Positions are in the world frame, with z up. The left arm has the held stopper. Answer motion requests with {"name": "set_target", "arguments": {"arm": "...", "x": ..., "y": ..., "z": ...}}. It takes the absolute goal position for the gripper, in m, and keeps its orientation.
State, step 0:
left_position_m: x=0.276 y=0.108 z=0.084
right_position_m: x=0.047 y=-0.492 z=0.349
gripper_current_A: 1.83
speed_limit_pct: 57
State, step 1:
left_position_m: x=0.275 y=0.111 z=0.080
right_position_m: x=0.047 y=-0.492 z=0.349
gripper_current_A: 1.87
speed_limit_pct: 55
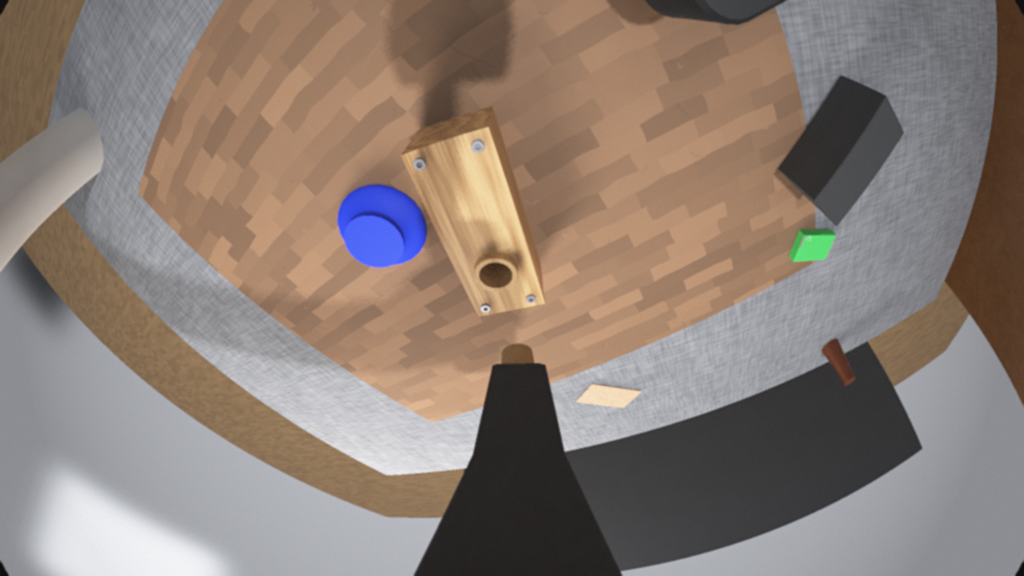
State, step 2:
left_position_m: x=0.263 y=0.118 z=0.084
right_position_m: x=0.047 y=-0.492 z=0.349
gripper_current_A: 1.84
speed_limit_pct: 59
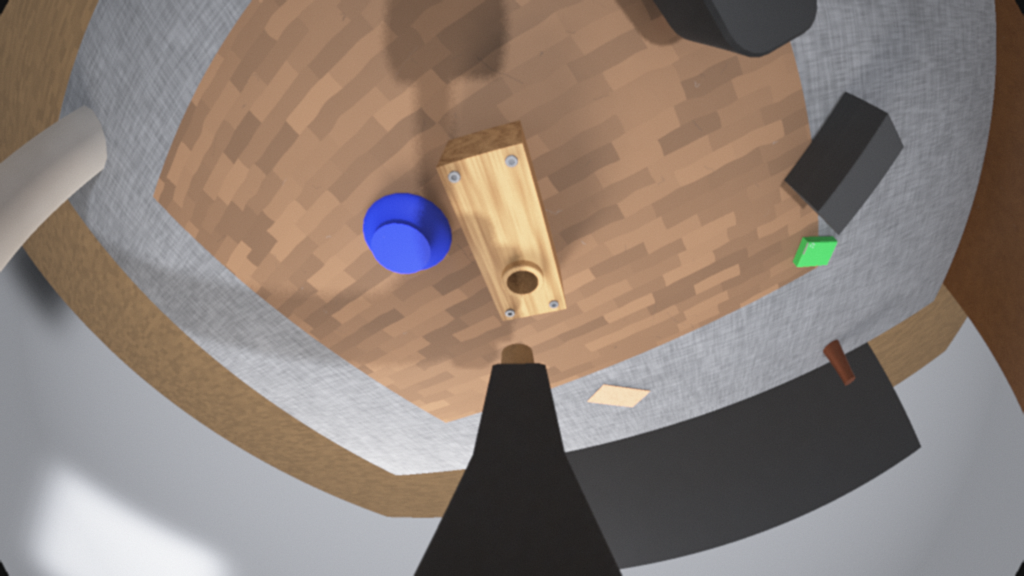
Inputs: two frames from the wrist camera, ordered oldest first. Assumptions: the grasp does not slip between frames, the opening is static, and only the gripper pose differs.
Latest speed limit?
59%
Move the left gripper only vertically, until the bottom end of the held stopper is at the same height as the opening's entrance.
{"name": "set_target", "arguments": {"arm": "left", "x": 0.263, "y": 0.118, "z": 0.050}}
